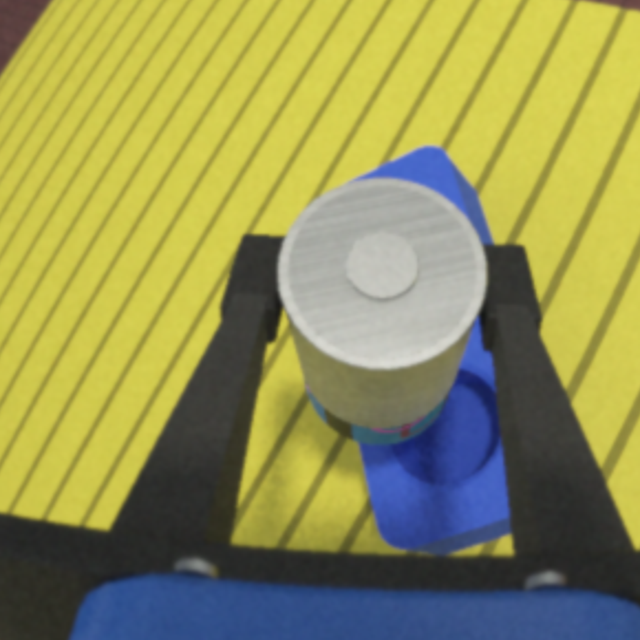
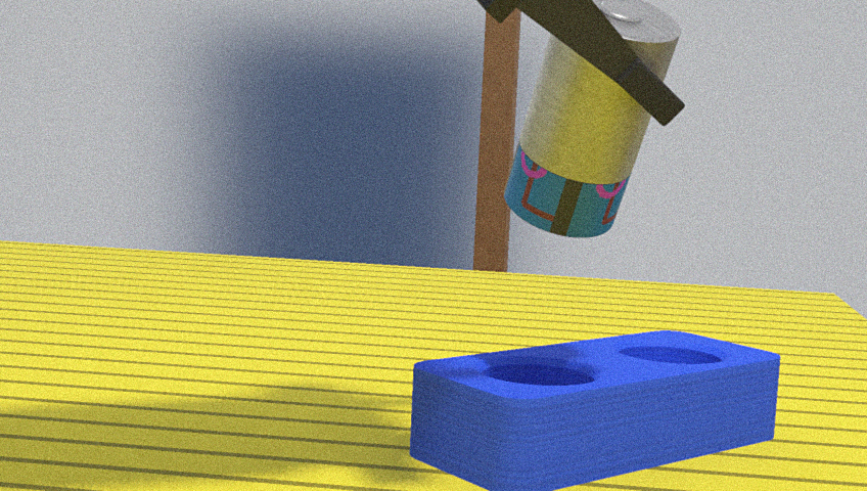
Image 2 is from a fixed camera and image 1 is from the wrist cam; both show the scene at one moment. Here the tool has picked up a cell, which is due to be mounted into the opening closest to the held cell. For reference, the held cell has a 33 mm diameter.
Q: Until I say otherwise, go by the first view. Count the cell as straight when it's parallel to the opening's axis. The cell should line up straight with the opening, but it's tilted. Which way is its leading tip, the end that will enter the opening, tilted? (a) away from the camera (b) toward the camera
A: a

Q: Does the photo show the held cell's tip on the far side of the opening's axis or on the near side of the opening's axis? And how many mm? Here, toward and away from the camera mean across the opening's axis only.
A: 4 mm to the near side

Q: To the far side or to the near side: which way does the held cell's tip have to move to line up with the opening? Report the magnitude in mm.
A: 4 mm to the far side

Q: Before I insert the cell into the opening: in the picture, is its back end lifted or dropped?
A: Lifted
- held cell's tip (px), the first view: (378, 374)
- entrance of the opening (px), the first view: (441, 424)
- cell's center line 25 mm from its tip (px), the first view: (379, 339)
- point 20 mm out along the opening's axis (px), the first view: (412, 408)
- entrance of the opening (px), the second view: (537, 370)
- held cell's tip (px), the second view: (558, 206)
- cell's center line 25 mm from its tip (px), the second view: (582, 131)
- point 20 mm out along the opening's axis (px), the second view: (541, 304)
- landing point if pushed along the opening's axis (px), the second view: (548, 374)
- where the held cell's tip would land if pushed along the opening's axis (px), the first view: (459, 419)
